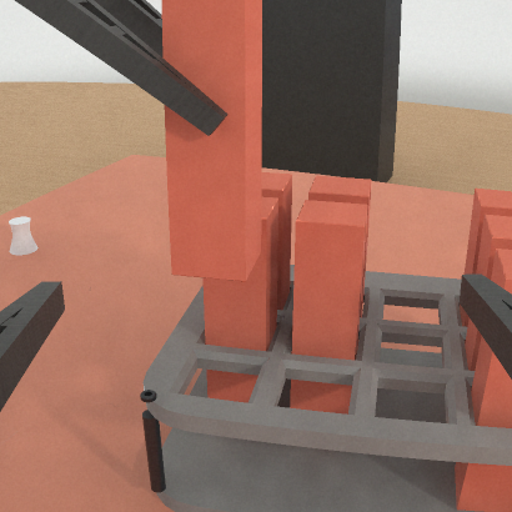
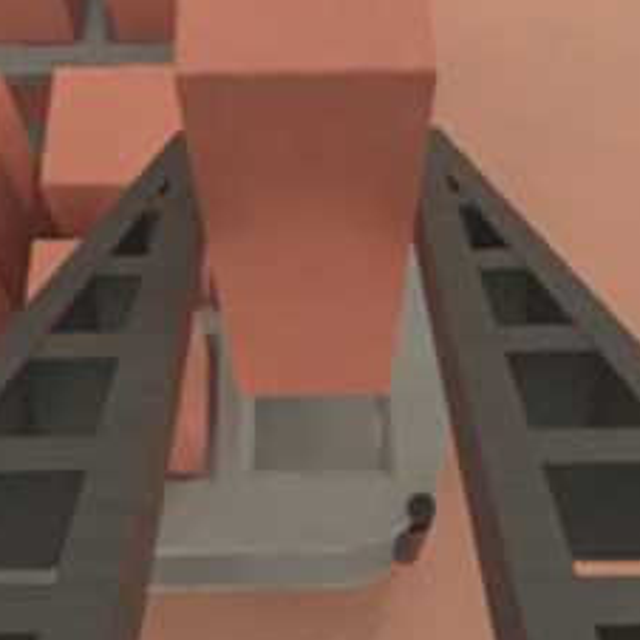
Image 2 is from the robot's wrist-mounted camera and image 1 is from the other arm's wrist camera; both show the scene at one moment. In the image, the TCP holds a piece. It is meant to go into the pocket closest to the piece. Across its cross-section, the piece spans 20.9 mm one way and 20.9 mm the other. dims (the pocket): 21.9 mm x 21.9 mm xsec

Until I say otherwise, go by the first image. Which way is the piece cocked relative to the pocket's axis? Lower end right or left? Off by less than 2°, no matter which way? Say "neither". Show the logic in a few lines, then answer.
Lower end at x=218, y=263
50 mm back along its center line: x=215, y=88
If it were straight, that would be at x=214, y=89
The difference has a component of 0.2 px right
At about 3.81 px/mm, that's 0.2 / 3.81 = 0.1 mm
Its tail end leans asin(0.1 / 50) = 0° that way
So: neither
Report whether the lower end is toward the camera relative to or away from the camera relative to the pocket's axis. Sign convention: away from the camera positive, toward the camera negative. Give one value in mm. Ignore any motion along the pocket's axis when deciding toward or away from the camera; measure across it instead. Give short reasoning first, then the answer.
The first image: lower end at x=218, y=263, pocket at x=220, y=374
The second image: lower end at x=312, y=324, pocket at x=315, y=403
Let g be the gap along the axis, d the offset away from the first image's camera, and s the offset to the right in the first image
s ≈ 0.1 mm
In the first image it looks 31.6 mm out along the axis: 0.84 g + 0.55 d = 31.6
In the second image it looks -0.3 mm across the axis (right is positive): -0.96 d - 0.27 s = -0.3
Solving: g = 37.4 mm, d = 0.3 mm
So: +0.3
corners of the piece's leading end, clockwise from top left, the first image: x=193, y=247, x=261, y=252, x=245, y=282, x=171, y=275
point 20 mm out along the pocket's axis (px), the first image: x=219, y=318
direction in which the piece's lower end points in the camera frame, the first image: [0.00, 0.91, 0.40]
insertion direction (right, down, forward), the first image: [0.00, 0.91, 0.41]
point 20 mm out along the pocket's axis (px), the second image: x=314, y=364
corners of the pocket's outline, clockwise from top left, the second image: x=252, y=343, x=375, y=341, x=381, y=466, x=251, y=468
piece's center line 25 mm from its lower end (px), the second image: x=310, y=252
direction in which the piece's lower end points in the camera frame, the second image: [0.02, 0.52, 0.85]
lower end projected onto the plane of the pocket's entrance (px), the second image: x=313, y=403
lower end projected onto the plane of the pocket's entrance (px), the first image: x=221, y=374
